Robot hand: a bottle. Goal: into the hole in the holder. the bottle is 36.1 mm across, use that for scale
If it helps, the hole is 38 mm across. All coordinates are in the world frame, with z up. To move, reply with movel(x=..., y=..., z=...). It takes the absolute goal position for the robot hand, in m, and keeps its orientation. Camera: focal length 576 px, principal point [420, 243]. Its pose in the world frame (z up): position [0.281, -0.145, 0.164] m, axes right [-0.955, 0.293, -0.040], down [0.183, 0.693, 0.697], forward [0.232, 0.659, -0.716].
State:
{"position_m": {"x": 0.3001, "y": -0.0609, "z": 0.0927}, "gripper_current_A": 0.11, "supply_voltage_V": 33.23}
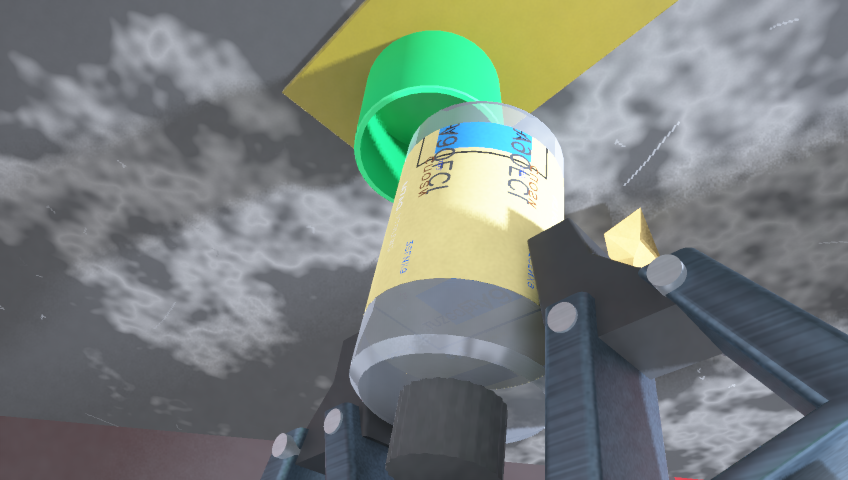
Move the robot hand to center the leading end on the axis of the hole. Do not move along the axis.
movel(x=0.3161, y=-0.0540, z=0.0927)
